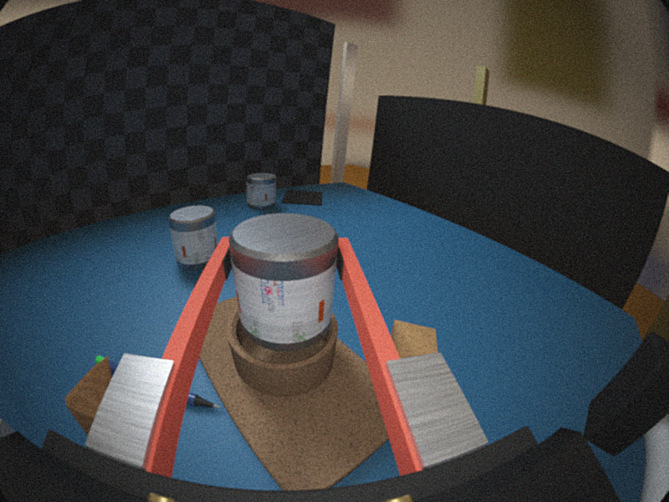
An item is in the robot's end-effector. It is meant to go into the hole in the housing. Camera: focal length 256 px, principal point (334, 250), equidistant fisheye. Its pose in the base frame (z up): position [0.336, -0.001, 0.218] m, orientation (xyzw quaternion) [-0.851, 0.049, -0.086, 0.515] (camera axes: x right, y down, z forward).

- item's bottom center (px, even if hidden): (286, 320)
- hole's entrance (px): (281, 323)
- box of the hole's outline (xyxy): [235, 295, 329, 360]
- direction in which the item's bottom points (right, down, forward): [-0.08, 0.89, 0.45]
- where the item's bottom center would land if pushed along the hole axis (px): (286, 322)
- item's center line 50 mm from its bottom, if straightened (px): (285, 235)
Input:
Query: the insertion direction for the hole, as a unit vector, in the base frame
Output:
[0.00, 0.00, -1.00]
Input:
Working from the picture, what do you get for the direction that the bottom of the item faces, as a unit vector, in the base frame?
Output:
[0.02, -0.01, -1.00]
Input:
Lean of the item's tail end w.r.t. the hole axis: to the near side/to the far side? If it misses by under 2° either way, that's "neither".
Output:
neither
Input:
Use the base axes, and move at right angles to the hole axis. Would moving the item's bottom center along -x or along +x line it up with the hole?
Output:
-x
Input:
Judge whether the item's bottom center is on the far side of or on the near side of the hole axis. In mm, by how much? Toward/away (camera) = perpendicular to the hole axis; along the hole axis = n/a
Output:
far side, 1.2 mm
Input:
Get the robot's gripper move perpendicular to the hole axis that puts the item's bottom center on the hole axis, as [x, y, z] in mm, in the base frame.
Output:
[-2.3, -1.2, 0.0]
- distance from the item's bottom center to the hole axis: 2.6 mm
